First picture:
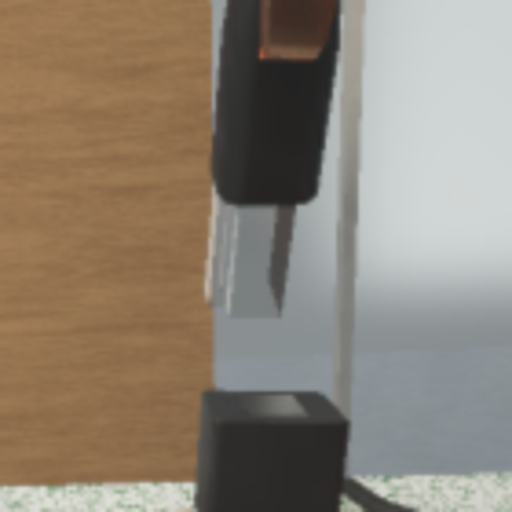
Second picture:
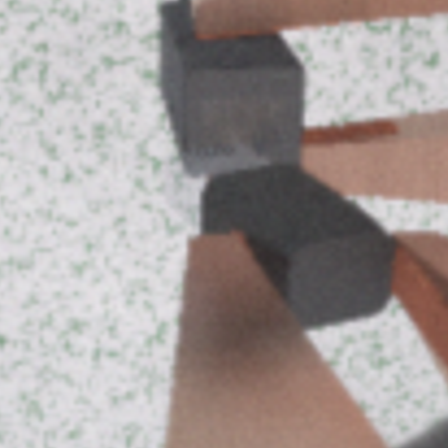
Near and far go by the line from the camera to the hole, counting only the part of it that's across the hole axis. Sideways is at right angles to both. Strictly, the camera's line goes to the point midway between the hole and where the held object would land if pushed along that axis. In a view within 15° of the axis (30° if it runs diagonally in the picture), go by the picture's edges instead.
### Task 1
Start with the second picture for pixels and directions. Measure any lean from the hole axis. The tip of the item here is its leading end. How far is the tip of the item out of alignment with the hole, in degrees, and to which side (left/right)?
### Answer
16 degrees, left

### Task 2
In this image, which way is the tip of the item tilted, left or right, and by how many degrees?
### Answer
Left, 16 degrees

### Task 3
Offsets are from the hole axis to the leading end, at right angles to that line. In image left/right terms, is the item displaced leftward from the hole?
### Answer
Yes

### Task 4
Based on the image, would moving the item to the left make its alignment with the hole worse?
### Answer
Yes

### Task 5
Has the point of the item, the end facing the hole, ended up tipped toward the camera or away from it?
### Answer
Toward the camera
